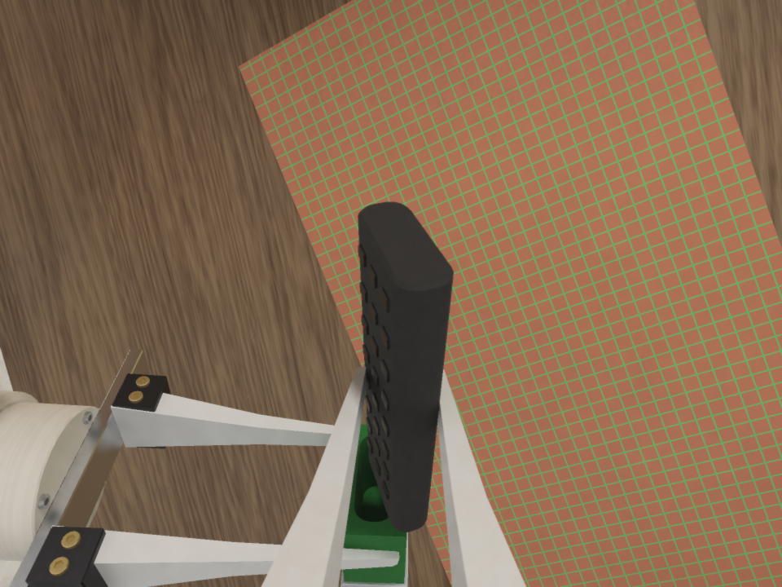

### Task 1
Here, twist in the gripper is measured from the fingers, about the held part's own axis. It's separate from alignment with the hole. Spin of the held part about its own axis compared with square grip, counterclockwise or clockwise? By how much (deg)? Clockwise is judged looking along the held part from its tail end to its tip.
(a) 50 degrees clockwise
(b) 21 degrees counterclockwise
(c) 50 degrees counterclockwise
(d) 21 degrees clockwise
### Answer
b

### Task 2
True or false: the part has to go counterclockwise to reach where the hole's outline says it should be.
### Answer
False.

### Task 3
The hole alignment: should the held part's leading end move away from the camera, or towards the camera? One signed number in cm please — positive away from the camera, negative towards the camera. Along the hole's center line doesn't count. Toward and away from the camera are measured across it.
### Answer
0.86

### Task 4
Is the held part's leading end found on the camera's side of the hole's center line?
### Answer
Yes

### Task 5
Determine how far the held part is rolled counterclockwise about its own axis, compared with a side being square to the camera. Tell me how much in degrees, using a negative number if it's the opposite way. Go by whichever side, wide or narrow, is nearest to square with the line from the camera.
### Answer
21

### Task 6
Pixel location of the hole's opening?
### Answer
x=375, y=475

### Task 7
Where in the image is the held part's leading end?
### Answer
x=396, y=485

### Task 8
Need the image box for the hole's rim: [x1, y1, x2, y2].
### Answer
[354, 434, 395, 521]

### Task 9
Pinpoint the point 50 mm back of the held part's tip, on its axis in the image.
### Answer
x=398, y=402

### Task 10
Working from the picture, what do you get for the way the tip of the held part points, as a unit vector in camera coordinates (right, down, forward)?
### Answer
[0.00, 0.76, 0.65]

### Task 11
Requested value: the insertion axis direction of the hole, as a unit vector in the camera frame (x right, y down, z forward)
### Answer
[0.00, 0.76, 0.65]

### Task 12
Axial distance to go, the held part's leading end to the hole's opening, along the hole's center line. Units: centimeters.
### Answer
0.74 cm

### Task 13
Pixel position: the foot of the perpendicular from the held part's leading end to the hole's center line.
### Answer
x=375, y=464

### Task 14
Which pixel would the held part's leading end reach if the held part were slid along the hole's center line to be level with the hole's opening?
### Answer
x=396, y=495

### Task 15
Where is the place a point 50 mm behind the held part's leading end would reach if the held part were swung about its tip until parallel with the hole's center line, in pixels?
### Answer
x=398, y=402

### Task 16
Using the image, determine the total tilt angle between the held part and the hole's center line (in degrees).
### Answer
0 degrees
